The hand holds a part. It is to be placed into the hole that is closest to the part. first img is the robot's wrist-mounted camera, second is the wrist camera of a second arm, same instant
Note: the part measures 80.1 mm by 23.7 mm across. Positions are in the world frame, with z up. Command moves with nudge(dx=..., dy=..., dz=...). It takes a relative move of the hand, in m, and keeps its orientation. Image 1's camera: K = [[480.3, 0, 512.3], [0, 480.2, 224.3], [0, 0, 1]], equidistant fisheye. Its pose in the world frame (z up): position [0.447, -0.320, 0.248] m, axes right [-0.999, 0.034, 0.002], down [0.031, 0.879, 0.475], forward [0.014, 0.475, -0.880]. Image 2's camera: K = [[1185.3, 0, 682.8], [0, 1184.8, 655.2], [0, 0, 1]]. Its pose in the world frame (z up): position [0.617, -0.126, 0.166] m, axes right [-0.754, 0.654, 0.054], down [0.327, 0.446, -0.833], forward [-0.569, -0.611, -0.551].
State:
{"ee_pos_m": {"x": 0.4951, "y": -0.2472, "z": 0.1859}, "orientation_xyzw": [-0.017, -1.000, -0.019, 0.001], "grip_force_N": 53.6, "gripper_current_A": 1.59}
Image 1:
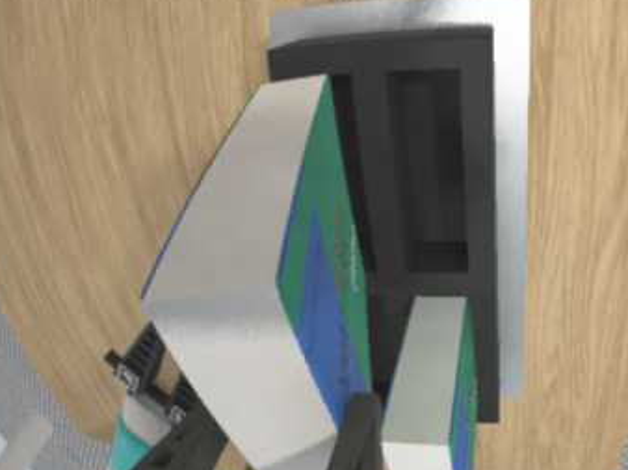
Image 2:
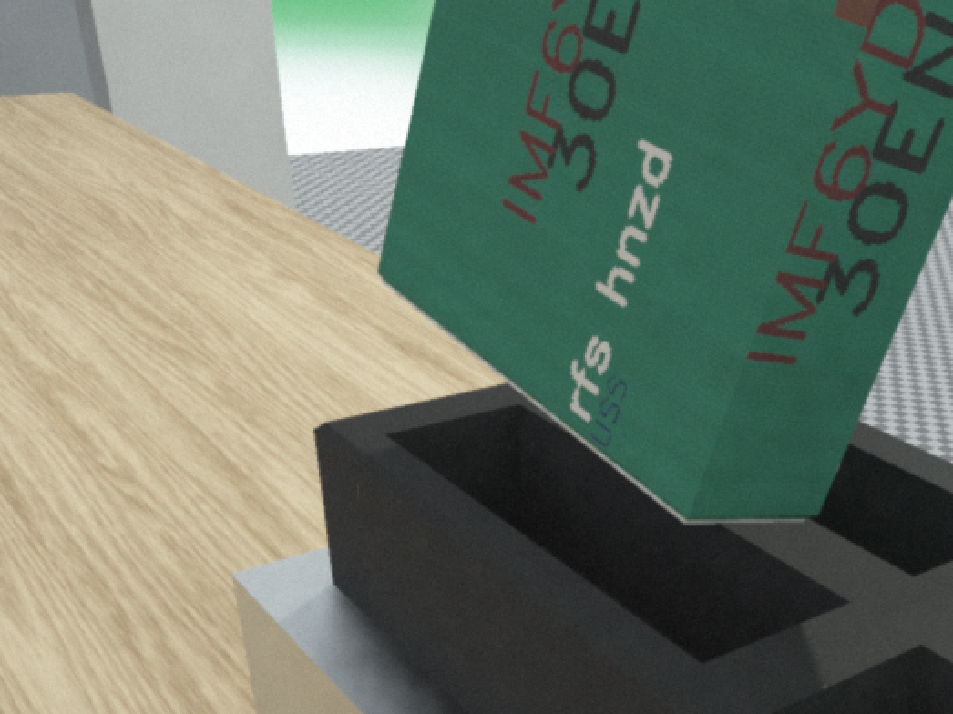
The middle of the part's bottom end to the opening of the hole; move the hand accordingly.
nudge(dx=0.0001, dy=0.0047, dz=-0.0169)

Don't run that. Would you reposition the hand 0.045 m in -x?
nudge(dx=-0.0450, dy=0.0000, dz=0.0000)

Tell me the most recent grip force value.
53.6 N
